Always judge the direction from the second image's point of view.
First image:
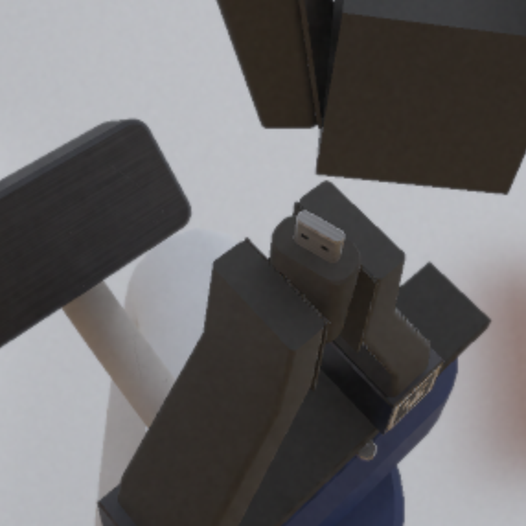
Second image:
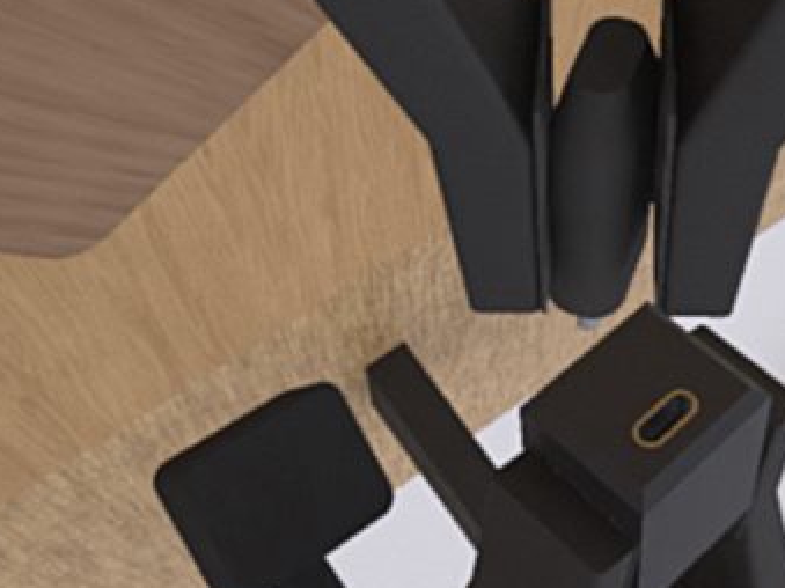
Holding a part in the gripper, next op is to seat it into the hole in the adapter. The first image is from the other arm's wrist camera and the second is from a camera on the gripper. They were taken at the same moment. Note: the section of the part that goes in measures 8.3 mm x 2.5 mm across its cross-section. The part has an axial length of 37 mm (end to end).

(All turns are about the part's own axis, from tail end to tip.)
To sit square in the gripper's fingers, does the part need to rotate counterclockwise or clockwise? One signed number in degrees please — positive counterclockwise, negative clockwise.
17
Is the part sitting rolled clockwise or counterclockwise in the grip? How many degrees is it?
clockwise, 17°
